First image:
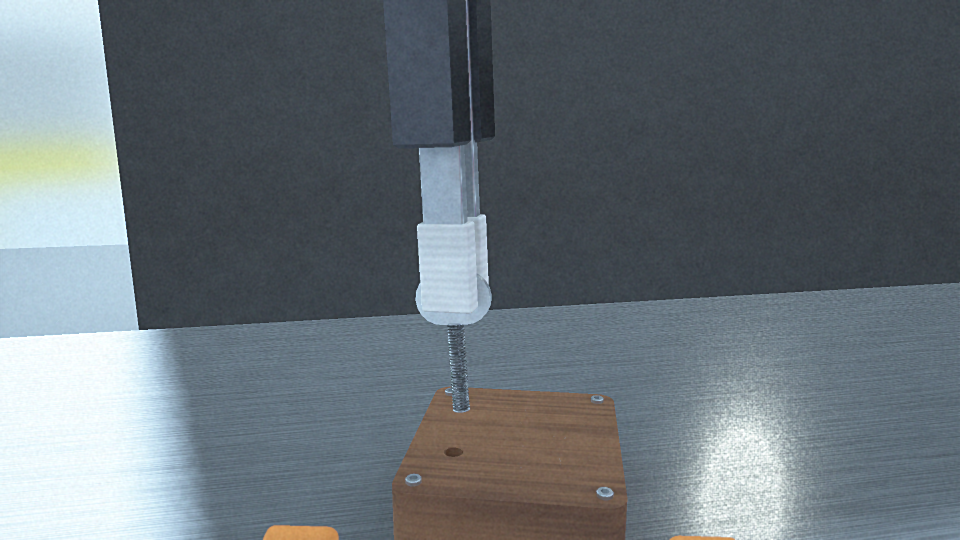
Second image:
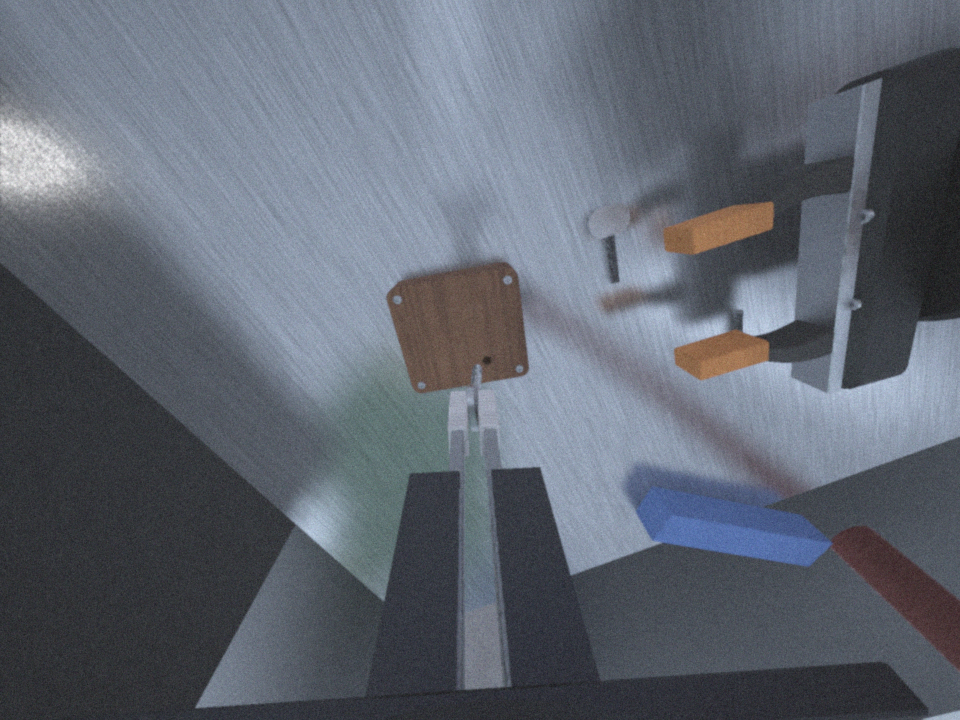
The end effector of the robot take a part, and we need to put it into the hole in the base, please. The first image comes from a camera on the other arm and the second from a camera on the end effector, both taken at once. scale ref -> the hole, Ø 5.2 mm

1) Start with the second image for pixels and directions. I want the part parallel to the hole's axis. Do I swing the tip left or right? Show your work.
Tip at [477, 368]
30 mm back along its center line: [473, 404]
If it were straight, that would be at [479, 398]
The difference has a component of 6.1 px left
At about 2.32 px/mm, that's 6.1 / 2.32 = 2.6 mm
Its tail end leans asin(2.6 / 30) = 5° that way, so its tip points right
Answer: Left
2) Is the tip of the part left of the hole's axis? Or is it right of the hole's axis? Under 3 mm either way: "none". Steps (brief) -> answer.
Tip at [477, 368], hole at [487, 360]
Gap along the axis ≈ 10.1 mm
Pushed straight in, it lands at [476, 360]
Its miss has a component of 10.6 px left
Scale that way ≈ 1.84 px/mm
Offset = 10.6 / 1.84 = 5.8 mm
Answer: Left
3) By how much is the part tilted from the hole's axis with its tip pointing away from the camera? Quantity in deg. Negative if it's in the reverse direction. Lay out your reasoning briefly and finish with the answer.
Tip at [477, 368]
30 mm back along its center line: [473, 404]
If it were straight, that would be at [479, 398]
The difference has a component of 4.8 px away from the camera
At about 1.99 px/mm, that's 4.8 / 1.99 = 2.4 mm
Its tail end leans asin(2.4 / 30) = 5° that way, so its tip points towards the camera
Answer: -5
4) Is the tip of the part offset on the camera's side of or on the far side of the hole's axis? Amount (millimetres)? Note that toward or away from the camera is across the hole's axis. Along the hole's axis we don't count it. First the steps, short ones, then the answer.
The second image: tip at [477, 368], hole at [487, 360]
The first image: tip at [461, 410], hole at [453, 451]
Let g be the gap along the axis, d the offset away from the second image's camera, and s the offset to the right in the second image
s ≈ -5.7 mm
In the second image it looks 3.1 mm out along the axis: 0.42 g + 0.91 d + 0.04 s = 3.1
In the first image it looks 11.4 mm out along the axis: 0.87 g + 0.12 d - 0.47 s = 11.4
Solving: g = 10.2 mm, d = -1.0 mm
Answer: Camera's side, 1.0 mm
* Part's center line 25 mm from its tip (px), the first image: [455, 324]
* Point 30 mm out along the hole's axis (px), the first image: [452, 351]
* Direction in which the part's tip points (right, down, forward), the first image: [0.06, 0.99, 0.12]
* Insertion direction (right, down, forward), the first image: [0.00, 0.97, 0.22]
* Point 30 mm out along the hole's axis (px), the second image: [491, 388]
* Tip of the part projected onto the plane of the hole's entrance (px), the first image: [461, 442]
